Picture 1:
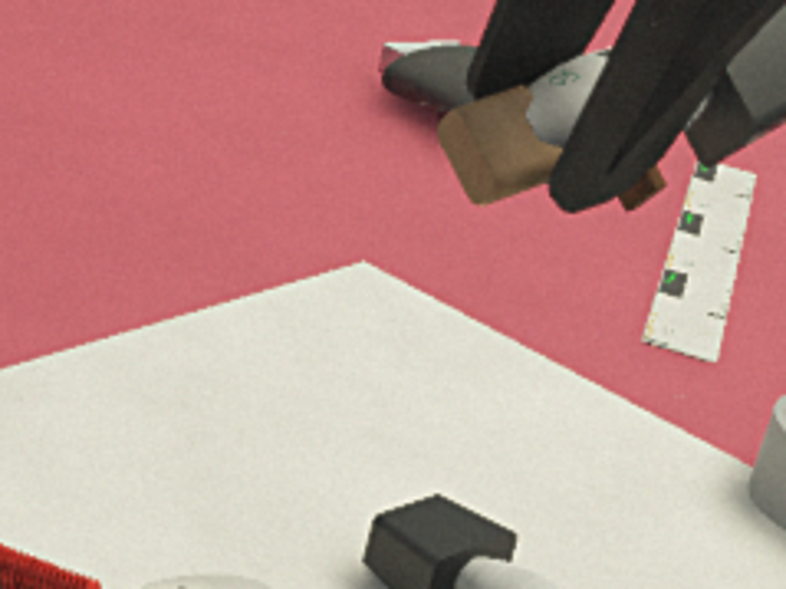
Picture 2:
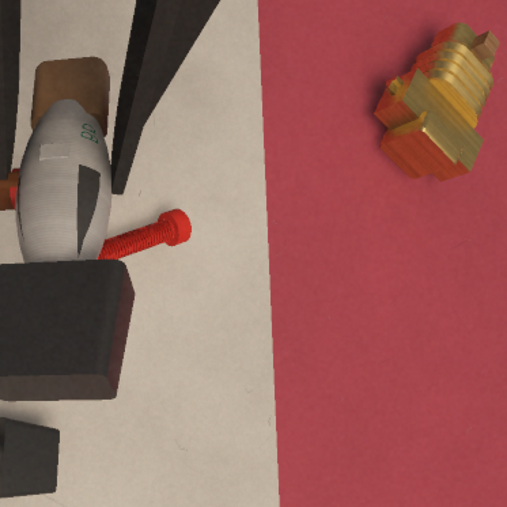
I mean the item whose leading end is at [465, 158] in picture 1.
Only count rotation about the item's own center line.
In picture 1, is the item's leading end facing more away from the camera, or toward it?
Toward

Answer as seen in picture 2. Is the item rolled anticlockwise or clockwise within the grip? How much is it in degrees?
17° anticlockwise
